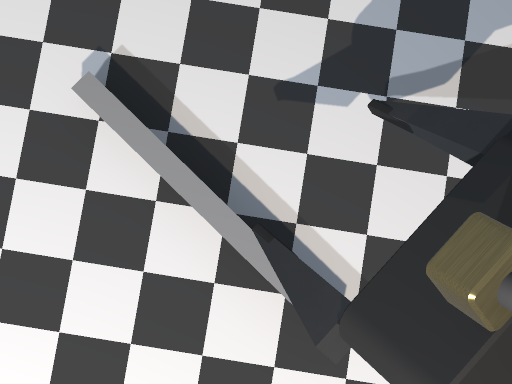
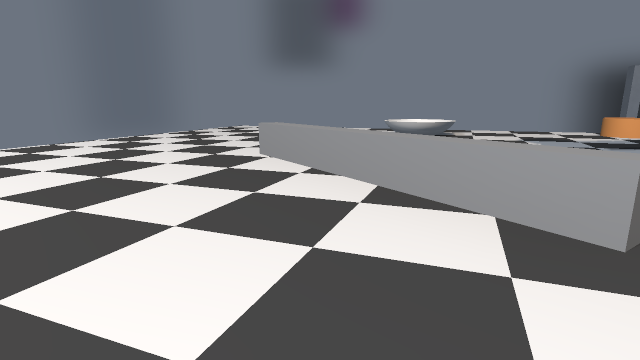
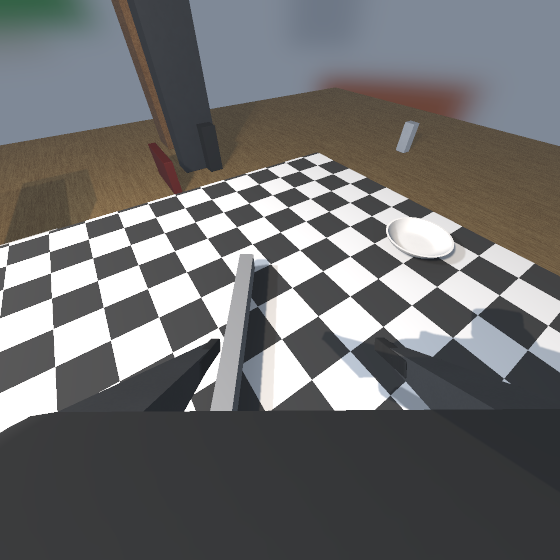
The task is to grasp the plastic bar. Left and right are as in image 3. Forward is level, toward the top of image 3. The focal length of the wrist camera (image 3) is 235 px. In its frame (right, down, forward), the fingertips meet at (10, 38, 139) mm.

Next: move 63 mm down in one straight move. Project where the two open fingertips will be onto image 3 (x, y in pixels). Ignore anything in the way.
(236, 380) and (350, 379)

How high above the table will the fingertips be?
43 mm

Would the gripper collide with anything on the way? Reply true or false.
false
